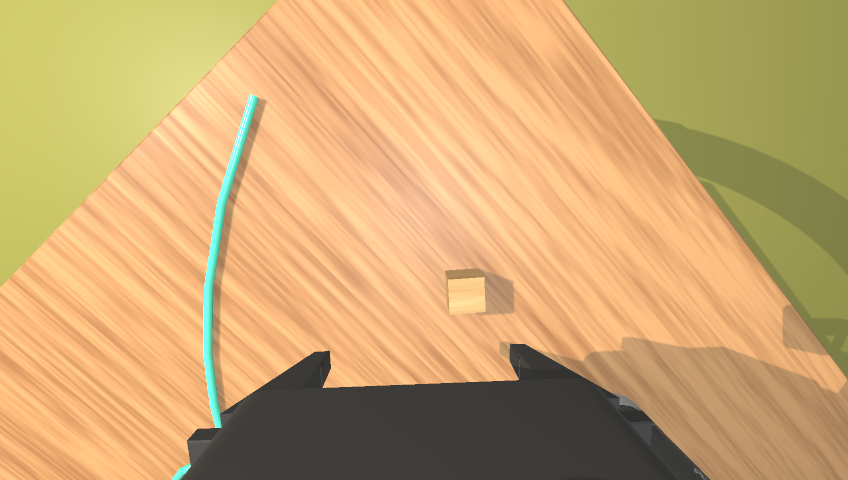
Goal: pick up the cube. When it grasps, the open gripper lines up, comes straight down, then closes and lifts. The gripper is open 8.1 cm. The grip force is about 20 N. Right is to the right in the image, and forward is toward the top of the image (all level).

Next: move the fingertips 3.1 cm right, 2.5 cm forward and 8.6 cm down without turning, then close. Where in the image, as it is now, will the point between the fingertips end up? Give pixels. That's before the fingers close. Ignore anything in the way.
(464, 259)

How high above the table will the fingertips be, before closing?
1.2 cm

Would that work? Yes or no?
No

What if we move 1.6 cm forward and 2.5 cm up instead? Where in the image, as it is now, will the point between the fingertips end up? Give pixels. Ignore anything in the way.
(421, 348)
